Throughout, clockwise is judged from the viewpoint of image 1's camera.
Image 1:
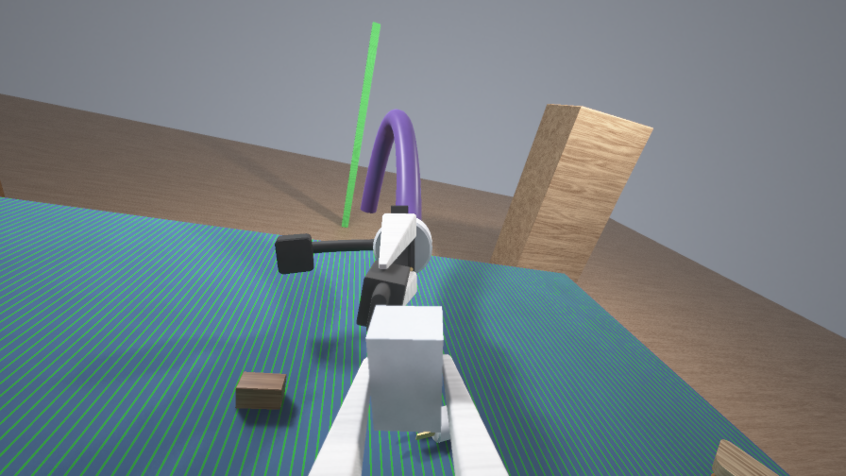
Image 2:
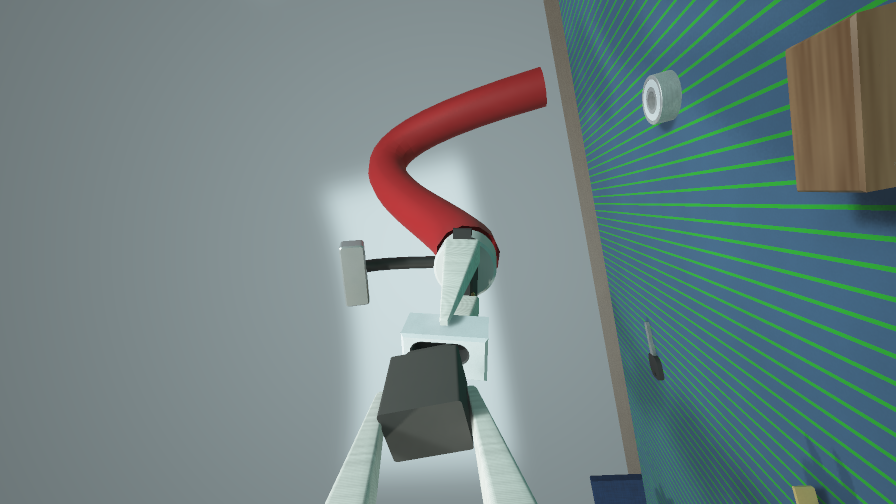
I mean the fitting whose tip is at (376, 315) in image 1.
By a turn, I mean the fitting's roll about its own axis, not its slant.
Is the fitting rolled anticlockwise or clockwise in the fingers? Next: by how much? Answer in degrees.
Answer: 12° clockwise
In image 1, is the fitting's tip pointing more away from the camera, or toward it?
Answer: Toward
